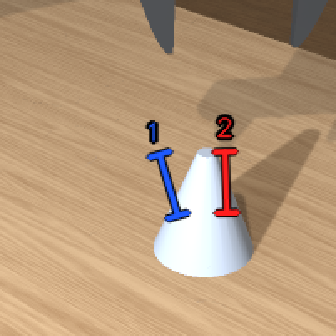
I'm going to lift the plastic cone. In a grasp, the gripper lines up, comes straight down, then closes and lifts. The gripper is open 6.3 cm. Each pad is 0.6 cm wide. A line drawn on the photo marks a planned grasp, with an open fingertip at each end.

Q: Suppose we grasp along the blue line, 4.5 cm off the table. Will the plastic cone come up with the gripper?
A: No.
